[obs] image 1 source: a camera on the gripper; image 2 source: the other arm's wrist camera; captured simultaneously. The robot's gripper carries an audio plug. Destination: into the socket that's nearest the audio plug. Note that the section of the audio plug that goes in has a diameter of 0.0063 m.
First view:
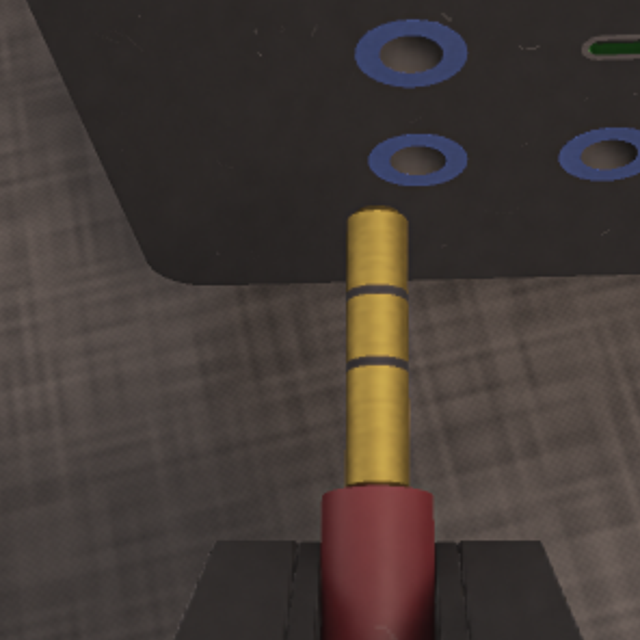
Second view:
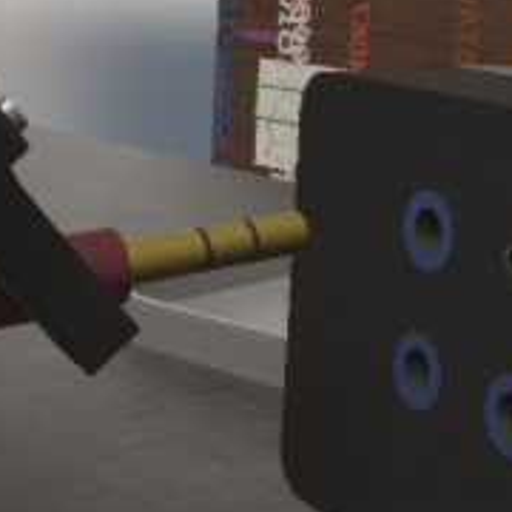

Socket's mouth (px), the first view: (411, 54)
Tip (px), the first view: (376, 213)
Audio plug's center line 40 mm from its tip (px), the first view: (377, 600)
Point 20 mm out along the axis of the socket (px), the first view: (413, 212)
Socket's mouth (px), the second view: (428, 230)
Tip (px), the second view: (302, 231)
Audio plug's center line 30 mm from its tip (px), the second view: (115, 265)
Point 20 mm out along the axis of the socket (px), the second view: (316, 237)
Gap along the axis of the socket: 20.1 mm
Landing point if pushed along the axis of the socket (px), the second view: (413, 224)
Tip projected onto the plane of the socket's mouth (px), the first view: (377, 54)
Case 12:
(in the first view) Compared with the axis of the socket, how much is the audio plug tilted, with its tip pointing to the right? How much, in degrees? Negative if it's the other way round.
0
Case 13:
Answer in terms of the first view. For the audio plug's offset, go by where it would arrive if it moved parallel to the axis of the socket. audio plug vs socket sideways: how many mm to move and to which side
3.8 mm, right
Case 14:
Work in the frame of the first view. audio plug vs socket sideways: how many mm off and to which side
3.8 mm, left
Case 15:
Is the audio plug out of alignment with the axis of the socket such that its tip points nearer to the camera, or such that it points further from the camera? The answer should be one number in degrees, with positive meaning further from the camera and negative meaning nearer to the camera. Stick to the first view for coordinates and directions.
-6
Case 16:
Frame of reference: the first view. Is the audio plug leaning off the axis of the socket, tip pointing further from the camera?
No
